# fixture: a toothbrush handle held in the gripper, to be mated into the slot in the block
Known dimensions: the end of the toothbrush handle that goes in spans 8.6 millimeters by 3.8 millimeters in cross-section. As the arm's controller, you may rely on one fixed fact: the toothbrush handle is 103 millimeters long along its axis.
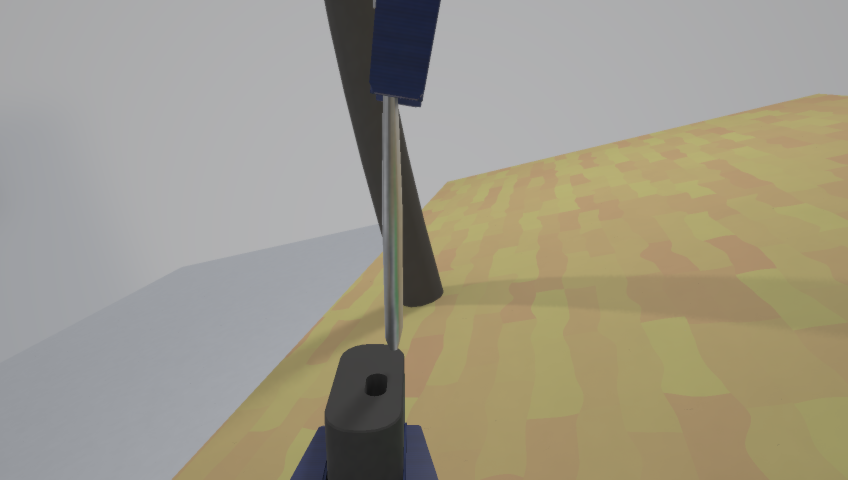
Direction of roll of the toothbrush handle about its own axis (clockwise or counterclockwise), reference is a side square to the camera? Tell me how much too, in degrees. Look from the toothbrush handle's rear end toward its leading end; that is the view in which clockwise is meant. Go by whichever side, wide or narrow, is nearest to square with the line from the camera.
clockwise, 10°
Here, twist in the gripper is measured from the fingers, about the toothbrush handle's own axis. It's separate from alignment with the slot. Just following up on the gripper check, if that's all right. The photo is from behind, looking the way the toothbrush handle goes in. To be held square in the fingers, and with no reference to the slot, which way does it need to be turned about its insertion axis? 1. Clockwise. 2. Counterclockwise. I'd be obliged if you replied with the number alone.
2
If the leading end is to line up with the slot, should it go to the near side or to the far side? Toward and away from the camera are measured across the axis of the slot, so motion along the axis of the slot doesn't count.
near side
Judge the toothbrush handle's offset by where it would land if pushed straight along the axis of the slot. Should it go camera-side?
Yes.
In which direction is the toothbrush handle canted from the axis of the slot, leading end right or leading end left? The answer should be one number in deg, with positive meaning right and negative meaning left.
0
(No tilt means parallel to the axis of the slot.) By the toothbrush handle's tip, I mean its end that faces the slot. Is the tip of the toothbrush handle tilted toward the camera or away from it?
away
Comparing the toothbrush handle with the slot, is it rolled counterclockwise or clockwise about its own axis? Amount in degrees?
clockwise, 8°
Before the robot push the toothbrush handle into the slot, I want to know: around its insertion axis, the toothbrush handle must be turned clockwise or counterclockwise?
Counterclockwise
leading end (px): (394, 344)
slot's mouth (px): (376, 384)
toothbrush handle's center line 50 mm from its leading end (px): (391, 151)
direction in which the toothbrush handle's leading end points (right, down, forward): [-0.01, 0.92, 0.38]
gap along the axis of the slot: 0.0068 m
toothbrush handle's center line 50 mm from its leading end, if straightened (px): (391, 147)
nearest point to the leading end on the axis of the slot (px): (375, 359)
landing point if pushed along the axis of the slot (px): (394, 368)
